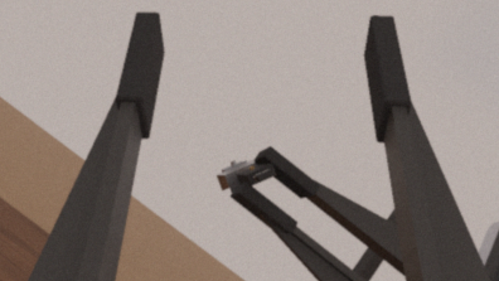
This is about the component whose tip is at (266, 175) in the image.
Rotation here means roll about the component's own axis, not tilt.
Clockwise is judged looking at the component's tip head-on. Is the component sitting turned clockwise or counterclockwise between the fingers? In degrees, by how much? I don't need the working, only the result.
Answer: 31.2° clockwise

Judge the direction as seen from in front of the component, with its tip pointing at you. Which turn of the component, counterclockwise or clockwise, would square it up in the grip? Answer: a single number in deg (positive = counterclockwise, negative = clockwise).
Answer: 31.2
